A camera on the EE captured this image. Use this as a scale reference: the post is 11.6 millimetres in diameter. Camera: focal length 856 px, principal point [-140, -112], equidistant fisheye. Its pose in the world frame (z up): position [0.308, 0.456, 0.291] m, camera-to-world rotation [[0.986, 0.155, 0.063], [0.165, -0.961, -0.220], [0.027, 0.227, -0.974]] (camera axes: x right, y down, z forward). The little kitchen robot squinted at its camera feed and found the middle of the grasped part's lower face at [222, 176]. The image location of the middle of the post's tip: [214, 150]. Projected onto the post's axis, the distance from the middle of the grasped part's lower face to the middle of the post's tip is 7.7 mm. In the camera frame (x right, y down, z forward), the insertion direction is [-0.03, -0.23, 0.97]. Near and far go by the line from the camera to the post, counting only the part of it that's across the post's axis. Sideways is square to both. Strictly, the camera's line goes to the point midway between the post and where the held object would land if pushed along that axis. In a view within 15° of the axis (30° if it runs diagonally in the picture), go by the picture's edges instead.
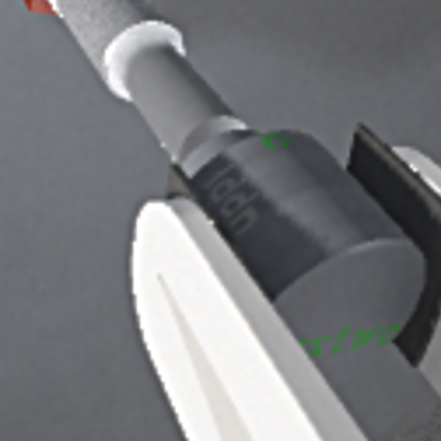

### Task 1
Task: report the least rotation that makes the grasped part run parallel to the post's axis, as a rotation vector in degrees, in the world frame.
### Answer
[-3, -4, 0]
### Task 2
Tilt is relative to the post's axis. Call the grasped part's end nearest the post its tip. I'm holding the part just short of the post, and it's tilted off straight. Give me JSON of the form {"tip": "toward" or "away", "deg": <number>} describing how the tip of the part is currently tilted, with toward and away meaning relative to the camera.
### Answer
{"tip": "toward", "deg": 5}
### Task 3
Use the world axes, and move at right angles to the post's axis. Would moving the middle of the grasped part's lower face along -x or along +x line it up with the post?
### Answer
+x
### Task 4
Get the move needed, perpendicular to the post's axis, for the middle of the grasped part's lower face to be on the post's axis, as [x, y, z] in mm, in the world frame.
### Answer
[2.0, 0.0, 0.0]
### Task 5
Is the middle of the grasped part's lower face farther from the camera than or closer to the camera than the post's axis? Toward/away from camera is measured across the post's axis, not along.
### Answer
Closer
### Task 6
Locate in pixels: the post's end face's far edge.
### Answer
[231, 173]
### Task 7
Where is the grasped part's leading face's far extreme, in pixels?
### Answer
[245, 206]
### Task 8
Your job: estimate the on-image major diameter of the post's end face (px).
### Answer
79 px
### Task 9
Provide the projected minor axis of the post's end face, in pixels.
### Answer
58 px
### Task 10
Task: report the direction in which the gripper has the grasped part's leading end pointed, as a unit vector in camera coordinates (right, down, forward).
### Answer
[-0.08, -0.29, 0.95]
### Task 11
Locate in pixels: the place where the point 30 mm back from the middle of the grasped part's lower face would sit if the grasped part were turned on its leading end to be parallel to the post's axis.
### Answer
[320, 310]
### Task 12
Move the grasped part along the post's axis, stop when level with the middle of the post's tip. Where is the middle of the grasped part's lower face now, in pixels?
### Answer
[202, 149]
